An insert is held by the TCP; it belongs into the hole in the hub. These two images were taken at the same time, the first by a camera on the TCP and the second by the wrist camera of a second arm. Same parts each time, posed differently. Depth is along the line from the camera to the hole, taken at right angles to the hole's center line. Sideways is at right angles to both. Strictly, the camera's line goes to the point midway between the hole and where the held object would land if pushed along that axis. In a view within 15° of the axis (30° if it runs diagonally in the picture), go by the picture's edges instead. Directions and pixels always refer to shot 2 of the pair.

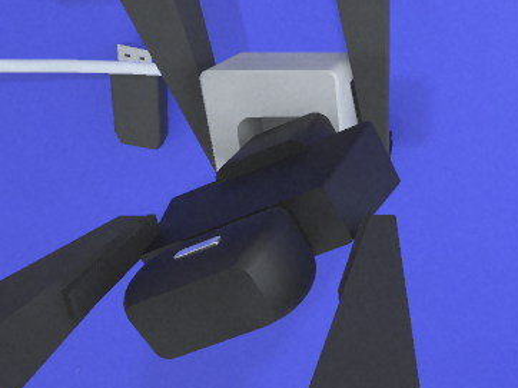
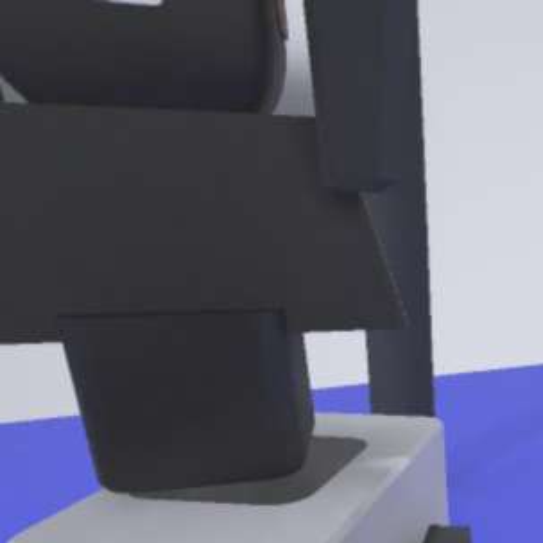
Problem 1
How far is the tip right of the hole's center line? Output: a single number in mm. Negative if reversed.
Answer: -4.2
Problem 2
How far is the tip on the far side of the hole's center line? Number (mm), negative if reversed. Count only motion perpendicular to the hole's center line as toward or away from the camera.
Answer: 3.0
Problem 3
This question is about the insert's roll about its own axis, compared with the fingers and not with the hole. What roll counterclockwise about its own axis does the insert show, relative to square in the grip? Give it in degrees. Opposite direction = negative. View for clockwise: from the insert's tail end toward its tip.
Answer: 22
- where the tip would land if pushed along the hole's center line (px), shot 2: [222, 462]

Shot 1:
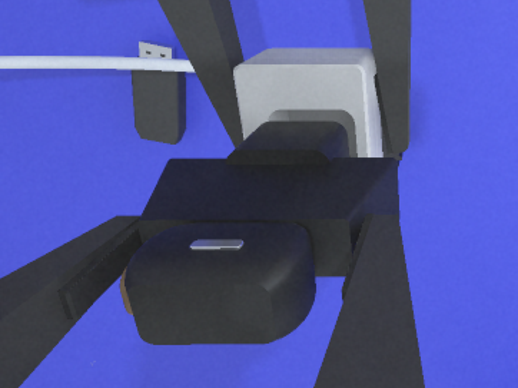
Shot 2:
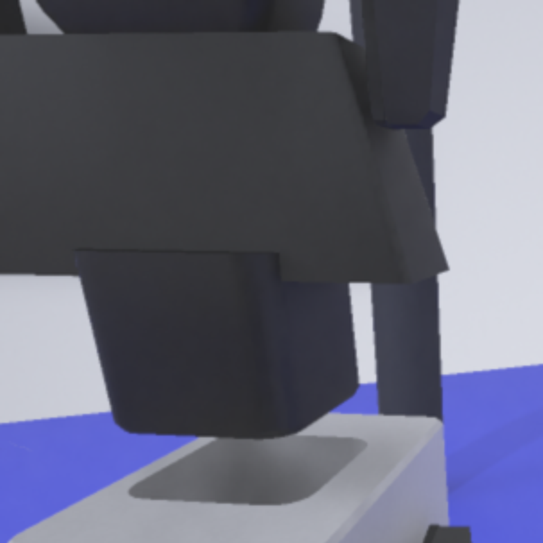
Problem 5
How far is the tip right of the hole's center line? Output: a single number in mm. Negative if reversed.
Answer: 0.0
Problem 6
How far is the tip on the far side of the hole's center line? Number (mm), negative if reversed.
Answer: 0.0
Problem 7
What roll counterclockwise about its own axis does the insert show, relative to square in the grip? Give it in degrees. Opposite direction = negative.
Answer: 0
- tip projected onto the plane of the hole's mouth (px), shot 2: [259, 464]
